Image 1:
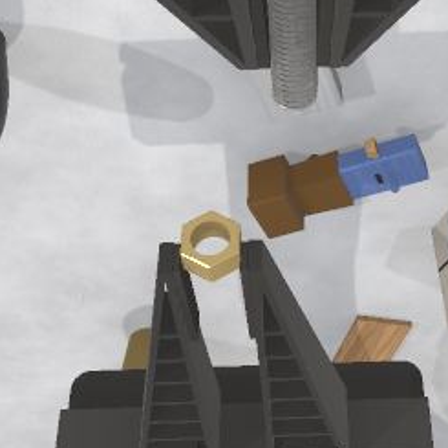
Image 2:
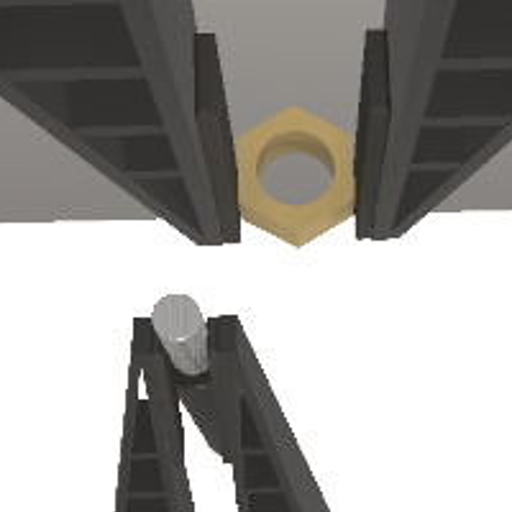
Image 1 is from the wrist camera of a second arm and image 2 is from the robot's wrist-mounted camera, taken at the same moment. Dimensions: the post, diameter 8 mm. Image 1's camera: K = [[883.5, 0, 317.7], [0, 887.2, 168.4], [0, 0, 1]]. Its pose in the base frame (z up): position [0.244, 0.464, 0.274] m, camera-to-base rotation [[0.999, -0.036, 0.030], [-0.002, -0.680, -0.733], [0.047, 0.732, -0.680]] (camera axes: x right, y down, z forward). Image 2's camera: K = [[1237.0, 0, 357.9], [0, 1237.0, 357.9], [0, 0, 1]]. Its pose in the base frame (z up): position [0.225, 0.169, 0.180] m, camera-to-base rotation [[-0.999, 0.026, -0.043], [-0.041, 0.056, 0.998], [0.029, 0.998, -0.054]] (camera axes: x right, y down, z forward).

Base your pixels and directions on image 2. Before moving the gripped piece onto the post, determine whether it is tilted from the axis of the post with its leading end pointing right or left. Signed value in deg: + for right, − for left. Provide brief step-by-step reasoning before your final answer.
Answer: Leading end at (296, 188)
10 mm back along its center line: (295, 158)
If it were straight, that would be at (295, 157)
The difference has a component of 0.0 px right
At about 9.26 px/mm, that's 0.0 / 9.26 = 0.0 mm
Its rear end leans asin(0.0 / 10) = 0° that way
So: 0

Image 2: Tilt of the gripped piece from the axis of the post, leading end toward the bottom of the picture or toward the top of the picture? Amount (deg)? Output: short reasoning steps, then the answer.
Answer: Leading end at (296, 188)
10 mm back along its center line: (295, 158)
If it were straight, that would be at (295, 157)
The difference has a component of 0.6 px toward the bottom of the picture
At about 8.77 px/mm, that's 0.6 / 8.77 = 0.1 mm
Its rear end leans asin(0.1 / 10) = 1° that way, so its leading end points toward the top of the picture
So: up, 1°

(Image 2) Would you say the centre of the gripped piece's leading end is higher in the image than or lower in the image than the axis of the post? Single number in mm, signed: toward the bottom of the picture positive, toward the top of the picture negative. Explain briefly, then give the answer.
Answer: Leading end at (296, 188), post at (176, 316)
Gap along the axis ≈ 51.5 mm
Pushed straight on, it lands at (300, 297)
Its miss has a component of 19.9 px toward the top of the picture
Scale that way ≈ 6.22 px/mm
Offset = 19.9 / 6.22 = 3.2 mm
So: -3.2
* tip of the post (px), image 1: (294, 94)
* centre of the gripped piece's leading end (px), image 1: (210, 238)
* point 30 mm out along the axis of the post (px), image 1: (297, 190)
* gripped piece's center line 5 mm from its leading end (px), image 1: (212, 249)
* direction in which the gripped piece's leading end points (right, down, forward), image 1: [0.00, -0.57, -0.82]
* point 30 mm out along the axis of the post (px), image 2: (151, 263)
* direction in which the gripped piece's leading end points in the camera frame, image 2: [-0.04, 0.19, 0.98]
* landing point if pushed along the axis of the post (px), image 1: (181, 86)
